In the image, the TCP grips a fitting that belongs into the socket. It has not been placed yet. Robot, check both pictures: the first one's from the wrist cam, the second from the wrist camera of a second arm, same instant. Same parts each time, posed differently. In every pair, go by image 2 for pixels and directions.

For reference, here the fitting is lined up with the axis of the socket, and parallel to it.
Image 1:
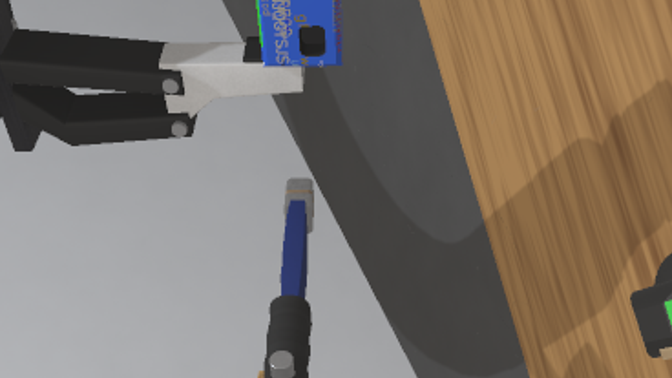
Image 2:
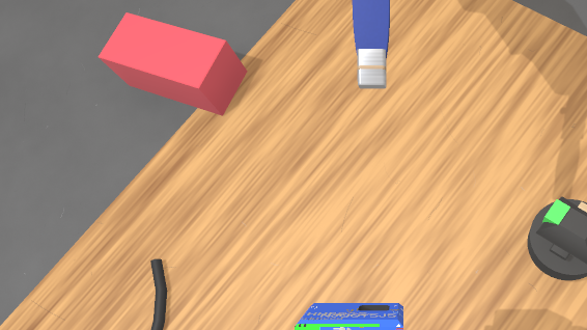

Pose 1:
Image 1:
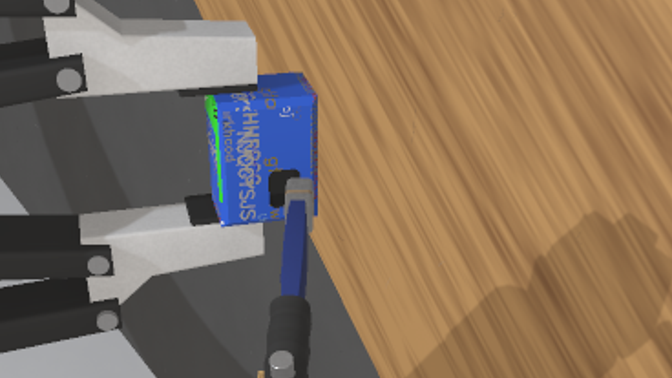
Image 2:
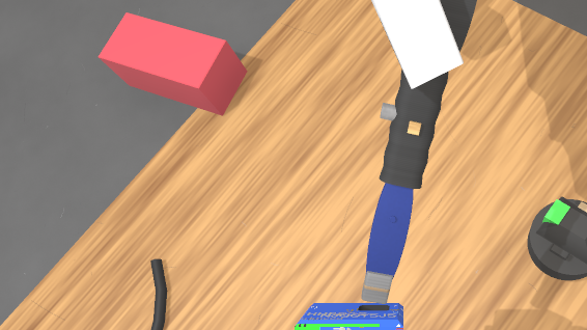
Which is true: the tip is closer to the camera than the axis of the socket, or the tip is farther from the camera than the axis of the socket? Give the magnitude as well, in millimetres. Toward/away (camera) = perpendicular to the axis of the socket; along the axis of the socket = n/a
farther, 3.0 mm
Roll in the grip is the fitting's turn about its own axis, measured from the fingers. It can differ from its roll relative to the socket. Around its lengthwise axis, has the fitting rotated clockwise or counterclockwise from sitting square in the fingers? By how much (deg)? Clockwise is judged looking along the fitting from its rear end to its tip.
clockwise, 0.2°
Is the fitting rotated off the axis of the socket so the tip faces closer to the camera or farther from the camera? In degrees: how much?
farther, 16.6°
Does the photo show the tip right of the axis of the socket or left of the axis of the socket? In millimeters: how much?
0.0 mm
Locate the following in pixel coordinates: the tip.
[374, 297]
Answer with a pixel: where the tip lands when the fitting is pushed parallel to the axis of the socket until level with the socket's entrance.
[374, 305]

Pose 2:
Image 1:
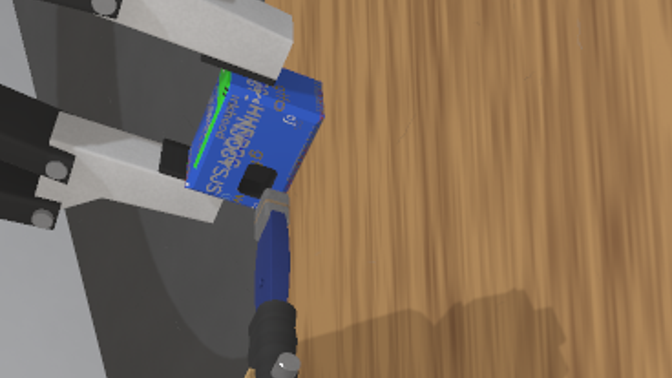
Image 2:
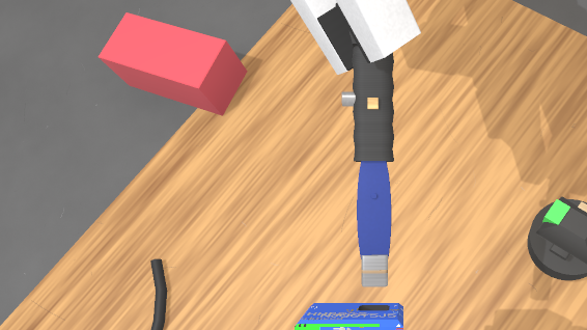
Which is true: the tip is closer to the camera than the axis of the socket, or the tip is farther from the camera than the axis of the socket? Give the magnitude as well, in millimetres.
farther, 3.4 mm
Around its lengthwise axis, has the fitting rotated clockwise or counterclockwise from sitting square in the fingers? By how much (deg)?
clockwise, 24.1°
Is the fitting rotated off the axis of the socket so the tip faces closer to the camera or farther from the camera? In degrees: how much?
0.0°
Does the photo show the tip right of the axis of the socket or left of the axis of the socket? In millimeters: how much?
right, 0.3 mm
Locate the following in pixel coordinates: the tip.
[374, 285]
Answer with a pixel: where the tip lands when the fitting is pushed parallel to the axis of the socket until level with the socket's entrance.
[375, 304]
